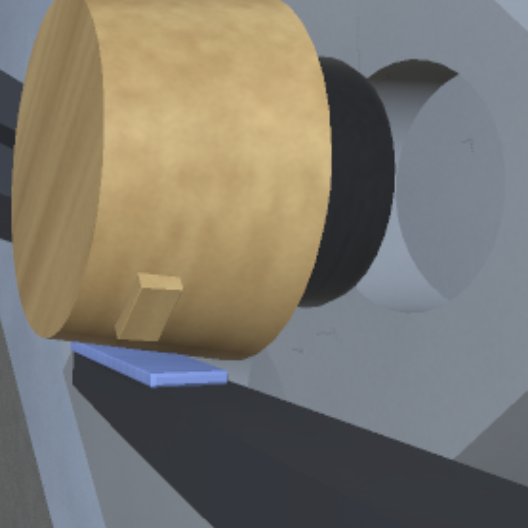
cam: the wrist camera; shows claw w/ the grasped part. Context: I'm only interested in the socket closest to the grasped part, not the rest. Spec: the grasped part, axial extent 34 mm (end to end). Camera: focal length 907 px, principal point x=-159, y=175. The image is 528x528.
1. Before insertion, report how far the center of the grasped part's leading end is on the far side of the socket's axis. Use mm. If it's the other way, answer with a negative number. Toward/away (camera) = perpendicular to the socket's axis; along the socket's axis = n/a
-0.1
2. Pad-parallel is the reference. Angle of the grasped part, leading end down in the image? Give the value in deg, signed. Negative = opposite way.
4
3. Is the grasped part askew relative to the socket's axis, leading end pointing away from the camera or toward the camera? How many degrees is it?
Toward, 5°
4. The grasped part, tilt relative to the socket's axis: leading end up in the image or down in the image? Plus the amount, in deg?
Down, 2°
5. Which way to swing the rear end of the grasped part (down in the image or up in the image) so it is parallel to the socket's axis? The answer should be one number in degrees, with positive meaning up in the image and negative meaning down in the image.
-2
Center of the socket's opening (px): x=400, y=185
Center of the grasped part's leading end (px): x=319, y=182
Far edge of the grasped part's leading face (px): x=262, y=181
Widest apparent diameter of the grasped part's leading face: 238 px
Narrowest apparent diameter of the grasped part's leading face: 132 px
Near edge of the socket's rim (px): x=505, y=189
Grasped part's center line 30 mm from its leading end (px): x=80, y=166
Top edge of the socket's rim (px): x=405, y=60
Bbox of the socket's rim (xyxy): [321, 59, 504, 313]
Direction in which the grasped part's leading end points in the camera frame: [1.00, 0.07, 0.02]
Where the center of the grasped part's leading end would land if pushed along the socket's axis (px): x=401, y=185
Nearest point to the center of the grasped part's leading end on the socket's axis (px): x=319, y=183
